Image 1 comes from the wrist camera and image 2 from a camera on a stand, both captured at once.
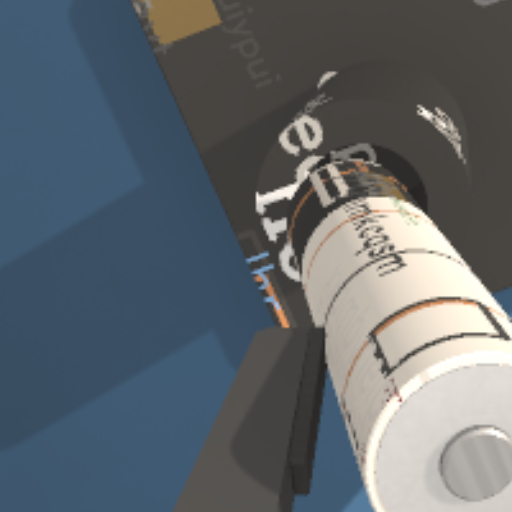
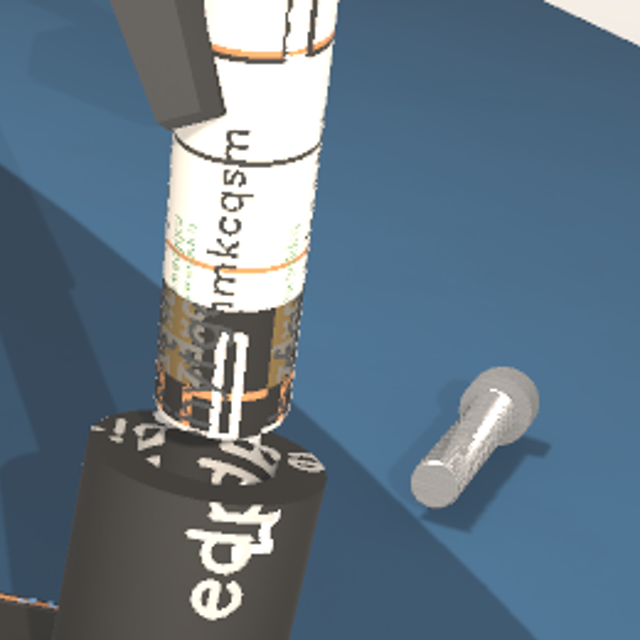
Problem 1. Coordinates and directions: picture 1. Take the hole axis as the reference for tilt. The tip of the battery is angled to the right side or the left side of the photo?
It is angled to the left side.
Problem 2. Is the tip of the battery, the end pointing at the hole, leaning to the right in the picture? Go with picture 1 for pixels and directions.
No
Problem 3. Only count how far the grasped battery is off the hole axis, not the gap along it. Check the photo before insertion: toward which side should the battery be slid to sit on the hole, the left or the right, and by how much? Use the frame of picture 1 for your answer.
The right, 1.3 mm
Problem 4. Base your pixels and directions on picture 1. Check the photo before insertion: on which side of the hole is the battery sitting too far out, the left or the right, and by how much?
The left, 1.3 mm
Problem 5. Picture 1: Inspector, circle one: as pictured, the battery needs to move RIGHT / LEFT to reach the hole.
Right
